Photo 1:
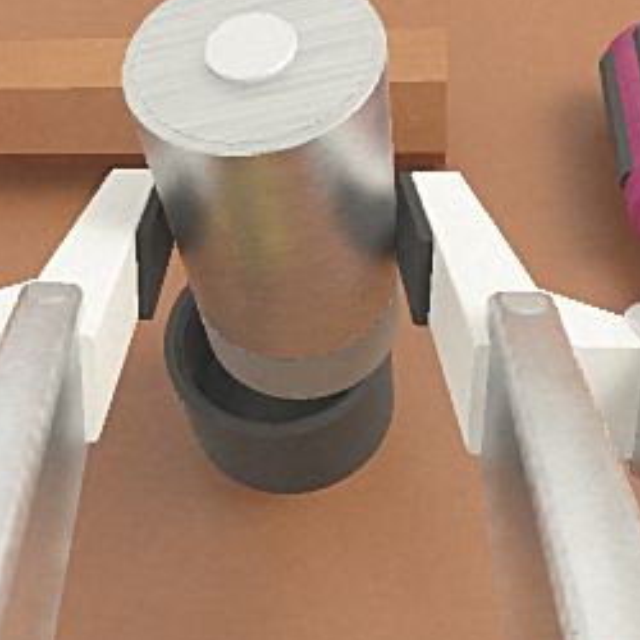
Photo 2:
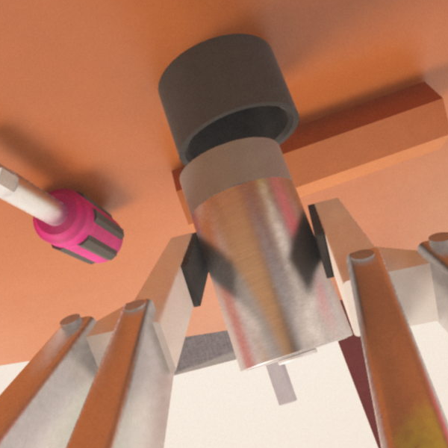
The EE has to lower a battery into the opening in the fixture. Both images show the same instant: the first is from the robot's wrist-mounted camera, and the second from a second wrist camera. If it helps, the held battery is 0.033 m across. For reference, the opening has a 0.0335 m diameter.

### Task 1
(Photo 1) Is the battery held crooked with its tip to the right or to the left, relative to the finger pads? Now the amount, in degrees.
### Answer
Right, 7 degrees

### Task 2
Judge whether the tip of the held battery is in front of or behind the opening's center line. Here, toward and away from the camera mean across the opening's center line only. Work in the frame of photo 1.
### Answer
In front

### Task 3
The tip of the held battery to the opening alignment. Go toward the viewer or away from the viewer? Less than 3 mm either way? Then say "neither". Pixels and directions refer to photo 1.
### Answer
neither

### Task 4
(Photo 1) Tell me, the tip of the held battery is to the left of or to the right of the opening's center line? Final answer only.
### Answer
Right
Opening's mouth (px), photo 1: (274, 332)
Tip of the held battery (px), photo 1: (302, 311)
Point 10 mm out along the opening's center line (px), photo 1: (267, 301)
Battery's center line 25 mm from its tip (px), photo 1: (285, 224)
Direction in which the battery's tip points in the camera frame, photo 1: [0.18, 0.61, 0.77]
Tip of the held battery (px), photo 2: (229, 164)
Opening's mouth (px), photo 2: (239, 139)
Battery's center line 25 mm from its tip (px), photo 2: (255, 237)
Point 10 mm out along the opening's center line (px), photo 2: (249, 167)
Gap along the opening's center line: 7 mm
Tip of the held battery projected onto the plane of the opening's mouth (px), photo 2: (222, 145)
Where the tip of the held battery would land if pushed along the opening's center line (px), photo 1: (306, 332)

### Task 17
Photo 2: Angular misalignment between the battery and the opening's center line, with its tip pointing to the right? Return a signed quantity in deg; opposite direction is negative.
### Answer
0
